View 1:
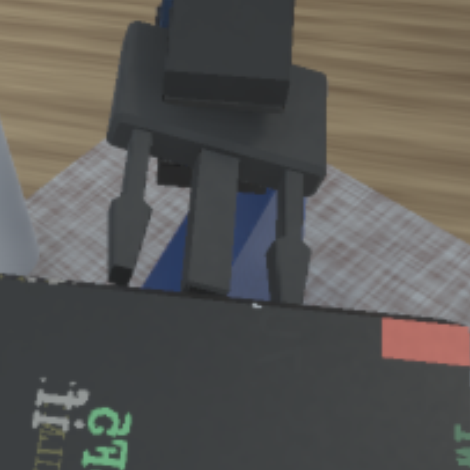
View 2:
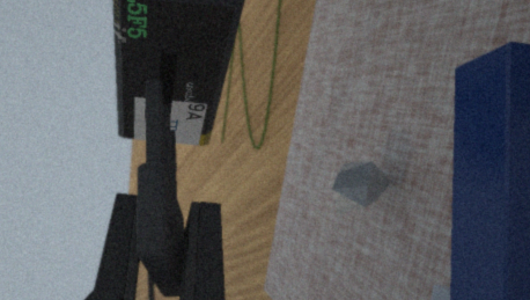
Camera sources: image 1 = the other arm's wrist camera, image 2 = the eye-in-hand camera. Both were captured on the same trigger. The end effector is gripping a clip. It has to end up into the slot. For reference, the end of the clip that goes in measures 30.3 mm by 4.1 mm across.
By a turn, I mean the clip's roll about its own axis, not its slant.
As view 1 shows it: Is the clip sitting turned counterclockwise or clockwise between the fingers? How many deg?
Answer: Clockwise, 13°
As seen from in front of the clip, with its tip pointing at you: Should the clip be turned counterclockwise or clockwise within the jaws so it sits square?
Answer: Counterclockwise
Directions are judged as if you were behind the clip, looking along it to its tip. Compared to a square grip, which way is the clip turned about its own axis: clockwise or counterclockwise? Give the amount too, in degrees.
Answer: Counterclockwise, 13°
